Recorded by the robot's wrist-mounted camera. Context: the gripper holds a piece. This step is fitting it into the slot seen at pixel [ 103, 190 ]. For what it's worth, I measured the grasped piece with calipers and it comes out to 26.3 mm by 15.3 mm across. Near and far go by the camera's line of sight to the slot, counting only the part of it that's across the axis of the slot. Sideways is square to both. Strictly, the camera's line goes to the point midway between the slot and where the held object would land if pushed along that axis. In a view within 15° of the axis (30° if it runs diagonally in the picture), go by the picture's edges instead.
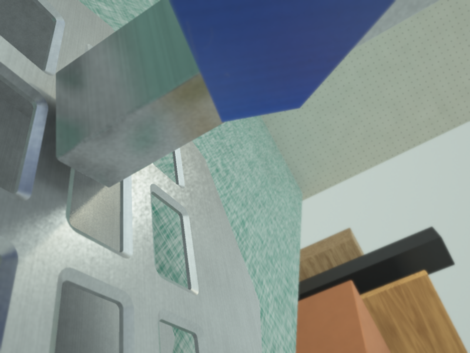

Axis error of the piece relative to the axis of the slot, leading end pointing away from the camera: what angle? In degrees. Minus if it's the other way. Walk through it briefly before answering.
If it were straight, the piece would be seen about 60° from end-on
It's seen about 60° from end-on
Its rear end leans 60 - 60 = 0°
So: 0
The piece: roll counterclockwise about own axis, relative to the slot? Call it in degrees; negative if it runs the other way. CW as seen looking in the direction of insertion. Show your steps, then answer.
Across its leading end, its midline runs from (55, 111) to (106, 145)
Matched to the slot, that would run from (55, 108) to (106, 148)
So it's rolled about 8° counterclockwise
So: 8
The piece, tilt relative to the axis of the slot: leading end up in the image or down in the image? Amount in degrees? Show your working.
Leading end at (82, 129)
20 mm back along its center line: (152, 85)
If it were straight, that would be at (152, 85)
The difference has a component of 0.0 px down in the image
At about 4.84 px/mm, that's 0.0 / 4.84 = 0.0 mm
Its rear end leans asin(0.0 / 20) = 0° that way
So: 0°
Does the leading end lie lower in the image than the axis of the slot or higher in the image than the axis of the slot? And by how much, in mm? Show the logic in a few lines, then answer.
Leading end at (82, 129), slot at (103, 190)
Gap along the axis ≈ 3.7 mm
Pushed straight in, it lands at (70, 137)
Its miss has a component of 62.8 px up in the image
Scale that way ≈ 4.39 px/mm
Offset = 62.8 / 4.39 = 14.3 mm
So: higher, 14.3 mm
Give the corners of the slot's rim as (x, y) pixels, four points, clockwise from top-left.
(82, 132), (126, 166), (127, 252), (72, 222)
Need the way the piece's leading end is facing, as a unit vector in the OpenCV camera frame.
[-0.86, 0.45, 0.26]
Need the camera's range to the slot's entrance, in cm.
9.9 cm
